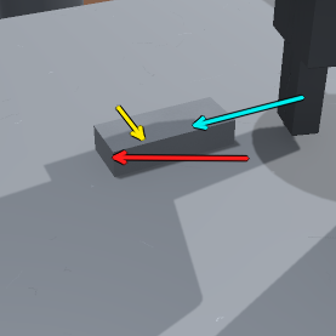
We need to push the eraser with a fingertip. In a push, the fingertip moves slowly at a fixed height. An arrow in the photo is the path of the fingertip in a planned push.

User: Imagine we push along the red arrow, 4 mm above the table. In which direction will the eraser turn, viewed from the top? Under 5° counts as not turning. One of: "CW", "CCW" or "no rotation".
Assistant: CW
